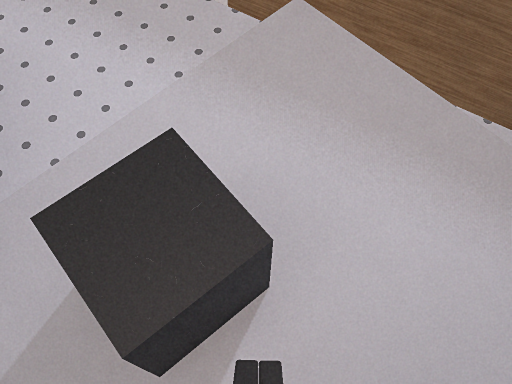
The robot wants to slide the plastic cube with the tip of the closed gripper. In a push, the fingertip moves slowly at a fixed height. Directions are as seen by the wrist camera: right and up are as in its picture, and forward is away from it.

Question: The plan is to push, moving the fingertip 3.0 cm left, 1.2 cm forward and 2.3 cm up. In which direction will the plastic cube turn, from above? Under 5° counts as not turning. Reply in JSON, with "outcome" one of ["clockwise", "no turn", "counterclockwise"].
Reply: {"outcome": "clockwise"}

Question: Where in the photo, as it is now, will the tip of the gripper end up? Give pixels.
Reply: [182, 308]
